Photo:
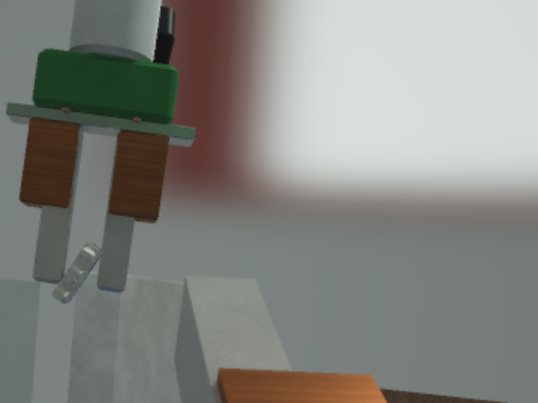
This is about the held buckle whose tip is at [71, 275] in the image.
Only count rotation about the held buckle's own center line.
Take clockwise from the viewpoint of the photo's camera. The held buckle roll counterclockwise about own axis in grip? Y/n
No

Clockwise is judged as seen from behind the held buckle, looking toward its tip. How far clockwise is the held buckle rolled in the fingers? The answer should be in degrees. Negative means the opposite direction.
-26.1
